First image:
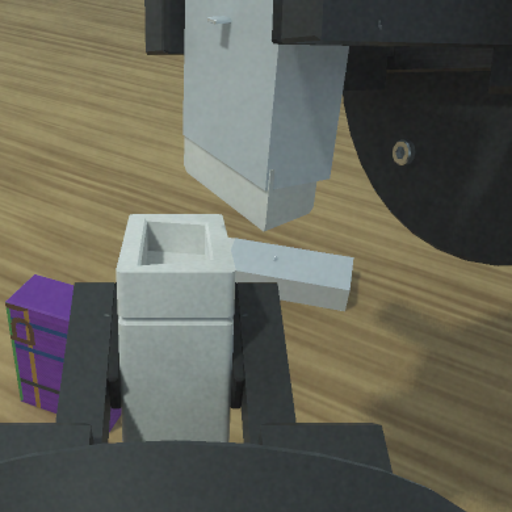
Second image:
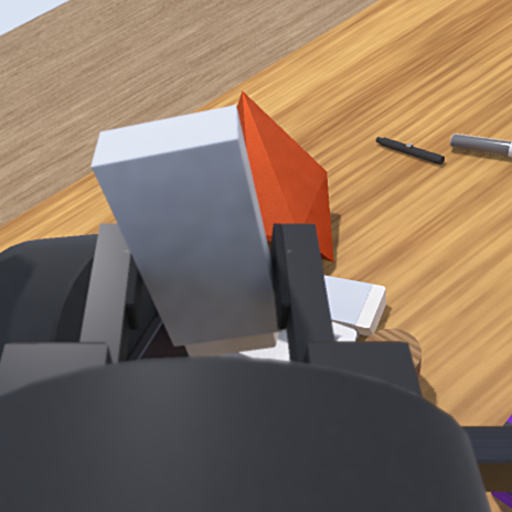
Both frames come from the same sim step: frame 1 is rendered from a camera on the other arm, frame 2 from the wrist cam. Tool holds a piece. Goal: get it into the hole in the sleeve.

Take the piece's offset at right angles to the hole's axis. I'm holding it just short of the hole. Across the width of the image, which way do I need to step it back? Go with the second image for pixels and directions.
To the right.
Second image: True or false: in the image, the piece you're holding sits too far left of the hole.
True
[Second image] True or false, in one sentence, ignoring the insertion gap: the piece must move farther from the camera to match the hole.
True, it must move farther from the camera.
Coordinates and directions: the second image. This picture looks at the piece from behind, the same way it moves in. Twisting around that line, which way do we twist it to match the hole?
Clockwise.
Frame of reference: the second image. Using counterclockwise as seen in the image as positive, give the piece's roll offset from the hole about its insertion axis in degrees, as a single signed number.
26
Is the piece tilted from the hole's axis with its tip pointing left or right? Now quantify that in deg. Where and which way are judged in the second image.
10° right
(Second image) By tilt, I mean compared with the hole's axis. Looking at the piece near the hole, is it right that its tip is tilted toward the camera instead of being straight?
Yes
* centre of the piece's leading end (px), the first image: (247, 194)
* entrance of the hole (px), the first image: (175, 239)
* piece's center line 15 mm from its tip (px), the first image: (255, 100)
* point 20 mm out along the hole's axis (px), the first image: (175, 124)
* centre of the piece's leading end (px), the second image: (233, 337)
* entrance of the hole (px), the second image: (282, 335)
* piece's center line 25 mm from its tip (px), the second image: (209, 268)
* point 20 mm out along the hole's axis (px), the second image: (285, 289)
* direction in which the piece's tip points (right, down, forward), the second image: [0.22, 0.70, 0.68]
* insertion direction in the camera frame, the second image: [0.05, 0.67, 0.74]
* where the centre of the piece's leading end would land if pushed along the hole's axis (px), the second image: (234, 358)
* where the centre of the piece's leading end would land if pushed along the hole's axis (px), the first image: (245, 255)
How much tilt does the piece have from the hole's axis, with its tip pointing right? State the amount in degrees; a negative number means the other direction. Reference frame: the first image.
-1
